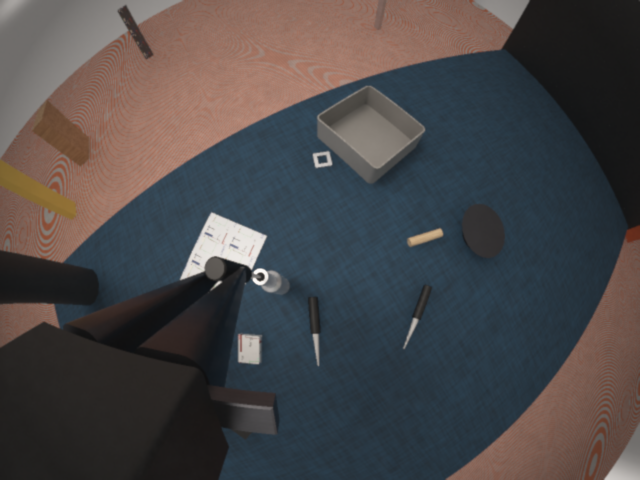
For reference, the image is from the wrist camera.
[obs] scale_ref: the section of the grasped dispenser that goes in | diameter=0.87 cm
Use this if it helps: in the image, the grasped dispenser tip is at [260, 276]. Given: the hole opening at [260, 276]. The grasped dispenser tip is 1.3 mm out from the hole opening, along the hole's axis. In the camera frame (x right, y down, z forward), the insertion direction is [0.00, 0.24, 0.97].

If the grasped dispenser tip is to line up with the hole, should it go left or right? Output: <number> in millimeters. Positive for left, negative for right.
0.1
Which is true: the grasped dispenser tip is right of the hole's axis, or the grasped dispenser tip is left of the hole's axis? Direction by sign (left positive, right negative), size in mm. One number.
-0.1
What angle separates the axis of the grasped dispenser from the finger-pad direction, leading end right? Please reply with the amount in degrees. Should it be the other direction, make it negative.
2
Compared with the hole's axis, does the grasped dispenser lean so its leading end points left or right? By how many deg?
2° right
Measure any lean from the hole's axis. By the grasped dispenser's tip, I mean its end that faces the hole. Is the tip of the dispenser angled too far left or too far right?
Too far right
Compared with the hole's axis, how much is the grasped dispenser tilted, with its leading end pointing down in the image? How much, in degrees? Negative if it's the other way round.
-3
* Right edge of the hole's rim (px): [265, 276]
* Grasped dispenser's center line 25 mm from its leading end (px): [252, 275]
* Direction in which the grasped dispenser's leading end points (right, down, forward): [0.04, 0.19, 0.98]
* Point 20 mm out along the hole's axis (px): [255, 274]
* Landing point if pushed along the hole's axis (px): [260, 277]
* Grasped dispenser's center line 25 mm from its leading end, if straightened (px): [253, 274]
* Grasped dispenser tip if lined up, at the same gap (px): [259, 276]
